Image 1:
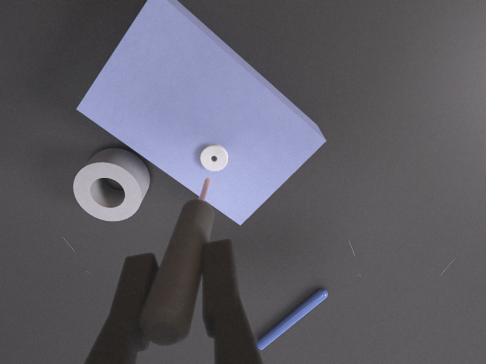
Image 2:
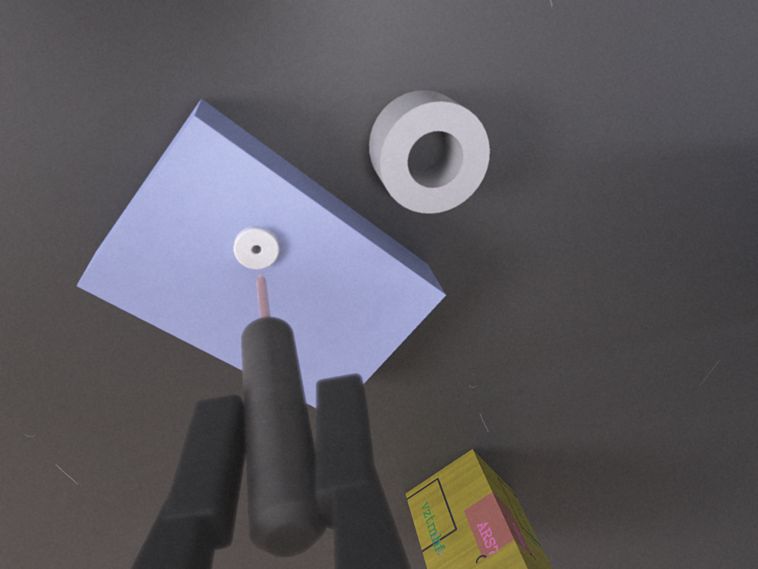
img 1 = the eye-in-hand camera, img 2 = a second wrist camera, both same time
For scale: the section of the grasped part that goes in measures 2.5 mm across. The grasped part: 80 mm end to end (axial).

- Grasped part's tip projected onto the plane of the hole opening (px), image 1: [211, 160]
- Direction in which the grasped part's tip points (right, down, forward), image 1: [0.04, -0.43, 0.90]
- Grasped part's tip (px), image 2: [260, 274]
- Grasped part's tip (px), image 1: [208, 177]
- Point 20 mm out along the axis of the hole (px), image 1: [210, 178]
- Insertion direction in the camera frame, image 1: [0.00, -0.45, 0.89]
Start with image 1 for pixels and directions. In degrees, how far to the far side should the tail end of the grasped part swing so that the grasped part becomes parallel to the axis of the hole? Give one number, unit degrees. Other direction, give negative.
1
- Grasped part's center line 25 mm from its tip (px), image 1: [199, 207]
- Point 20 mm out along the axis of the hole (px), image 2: [257, 282]
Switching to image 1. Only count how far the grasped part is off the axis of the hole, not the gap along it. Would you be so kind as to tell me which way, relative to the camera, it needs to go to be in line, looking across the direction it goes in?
Toward the camera
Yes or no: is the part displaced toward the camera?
No
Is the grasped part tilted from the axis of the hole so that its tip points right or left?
Right
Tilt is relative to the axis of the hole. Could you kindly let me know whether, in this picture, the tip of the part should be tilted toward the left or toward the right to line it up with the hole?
The tip should be tilted toward the left.
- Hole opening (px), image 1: [213, 158]
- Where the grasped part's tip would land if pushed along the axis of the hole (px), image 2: [260, 247]
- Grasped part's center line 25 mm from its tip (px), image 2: [266, 326]
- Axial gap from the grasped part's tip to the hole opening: 17.5 mm
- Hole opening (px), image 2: [256, 249]
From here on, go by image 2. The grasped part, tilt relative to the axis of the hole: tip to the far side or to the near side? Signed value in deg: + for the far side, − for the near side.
-1
